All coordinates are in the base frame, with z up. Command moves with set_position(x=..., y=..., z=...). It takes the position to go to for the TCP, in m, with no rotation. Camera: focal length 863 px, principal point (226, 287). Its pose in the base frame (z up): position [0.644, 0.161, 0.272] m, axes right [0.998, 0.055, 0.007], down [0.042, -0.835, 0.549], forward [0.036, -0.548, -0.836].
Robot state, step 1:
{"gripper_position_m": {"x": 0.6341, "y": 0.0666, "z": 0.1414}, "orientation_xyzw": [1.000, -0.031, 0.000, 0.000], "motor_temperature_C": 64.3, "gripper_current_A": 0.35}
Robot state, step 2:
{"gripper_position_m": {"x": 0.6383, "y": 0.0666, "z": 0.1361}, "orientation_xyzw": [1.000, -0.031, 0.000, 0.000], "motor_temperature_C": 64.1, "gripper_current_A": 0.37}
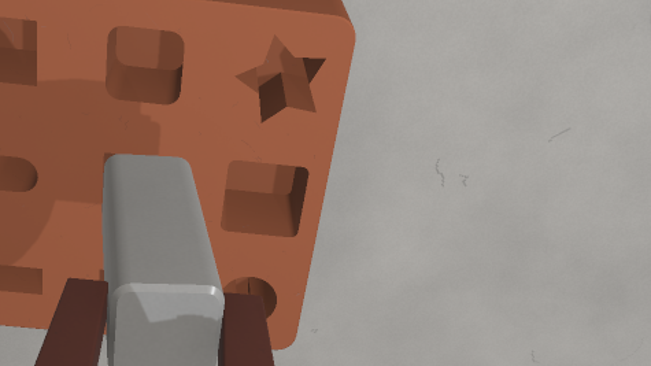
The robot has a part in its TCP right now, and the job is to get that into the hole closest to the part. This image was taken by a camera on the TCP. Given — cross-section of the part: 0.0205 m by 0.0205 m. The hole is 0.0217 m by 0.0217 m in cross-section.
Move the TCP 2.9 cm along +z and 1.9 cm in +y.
set_position(x=0.6383, y=0.0856, z=0.1651)
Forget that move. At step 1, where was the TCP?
{"x": 0.6341, "y": 0.0666, "z": 0.1414}
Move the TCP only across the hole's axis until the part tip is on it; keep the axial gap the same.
set_position(x=0.6340, y=0.0788, z=0.1361)
